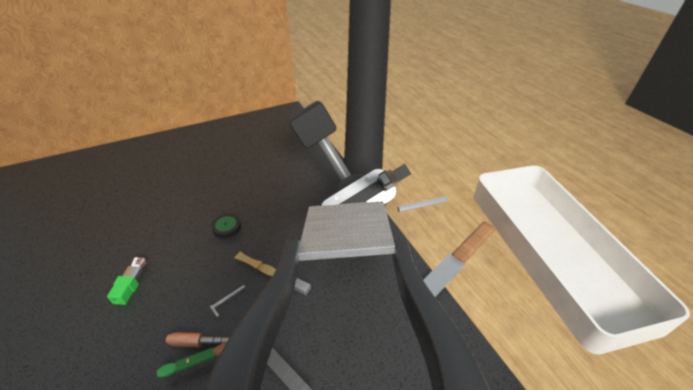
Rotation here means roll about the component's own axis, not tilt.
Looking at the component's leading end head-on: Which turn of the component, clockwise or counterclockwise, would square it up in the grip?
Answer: Counterclockwise
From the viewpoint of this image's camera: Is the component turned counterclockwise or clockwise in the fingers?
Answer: Counterclockwise
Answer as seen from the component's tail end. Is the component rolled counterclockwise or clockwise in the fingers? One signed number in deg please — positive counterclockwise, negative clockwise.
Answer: 5
